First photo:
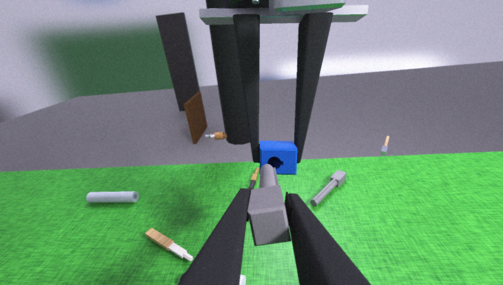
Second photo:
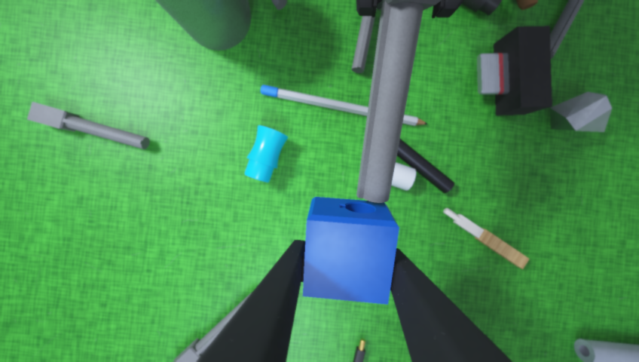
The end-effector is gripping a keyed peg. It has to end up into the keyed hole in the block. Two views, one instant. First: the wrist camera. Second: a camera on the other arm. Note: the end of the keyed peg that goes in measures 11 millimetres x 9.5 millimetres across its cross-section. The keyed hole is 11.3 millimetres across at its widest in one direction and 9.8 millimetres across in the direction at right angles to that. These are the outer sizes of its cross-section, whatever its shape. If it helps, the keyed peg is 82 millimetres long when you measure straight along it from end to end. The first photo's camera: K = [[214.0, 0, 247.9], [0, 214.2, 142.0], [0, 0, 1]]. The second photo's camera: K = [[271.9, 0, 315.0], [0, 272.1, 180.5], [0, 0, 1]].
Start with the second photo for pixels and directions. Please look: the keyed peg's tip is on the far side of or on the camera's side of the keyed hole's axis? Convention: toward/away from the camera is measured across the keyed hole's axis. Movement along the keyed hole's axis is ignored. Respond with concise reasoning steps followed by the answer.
The second photo: tip at (374, 196), keyed hole at (360, 207)
The first photo: tip at (266, 170), keyed hole at (274, 163)
Let g be the gap along the axis, d the offset away from the second photo's camera, and s the offset to the right in the second photo
s ≈ 4.5 mm
In the second photo it looks 4.1 mm out along the axis: 0.94 g + 0.33 d - 0.01 s = 4.1
In the first photo it looks 3.9 mm out along the axis: 0.31 g + 0.89 d - 0.34 s = 3.9
Solving: g = 2.6 mm, d = 5.2 mm
Answer: Far side
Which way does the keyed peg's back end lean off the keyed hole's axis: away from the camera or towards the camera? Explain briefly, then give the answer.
If it were straight, the keyed peg would be seen about 73° from end-on
It's seen about 68° from end-on
Its back end leans 73 - 68 = 5° towards the camera, so its tip points away from the camera
Answer: Towards
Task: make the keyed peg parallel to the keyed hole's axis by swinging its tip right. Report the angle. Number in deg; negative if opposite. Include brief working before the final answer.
Tip at (374, 196)
50 mm back along its center line: (401, 34)
If it were straight, that would be at (393, 37)
The difference has a component of 6.3 px right
At about 3.57 px/mm, that's 6.3 / 3.57 = 1.8 mm
Its back end leans asin(1.8 / 50) = 2° that way, so its tip points left
Answer: 2
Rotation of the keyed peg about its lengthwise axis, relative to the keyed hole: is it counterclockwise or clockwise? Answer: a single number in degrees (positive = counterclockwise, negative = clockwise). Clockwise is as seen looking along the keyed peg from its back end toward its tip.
11
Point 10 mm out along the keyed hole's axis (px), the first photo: (275, 167)
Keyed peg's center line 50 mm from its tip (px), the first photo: (268, 195)
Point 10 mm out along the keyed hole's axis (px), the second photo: (363, 178)
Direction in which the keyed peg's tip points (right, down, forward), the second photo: [-0.07, 0.94, 0.35]
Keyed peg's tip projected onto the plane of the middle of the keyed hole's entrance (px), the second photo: (374, 204)
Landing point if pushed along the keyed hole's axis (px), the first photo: (266, 169)
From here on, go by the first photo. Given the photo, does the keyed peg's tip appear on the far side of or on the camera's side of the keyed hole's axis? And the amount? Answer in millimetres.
Far side, 3.6 mm
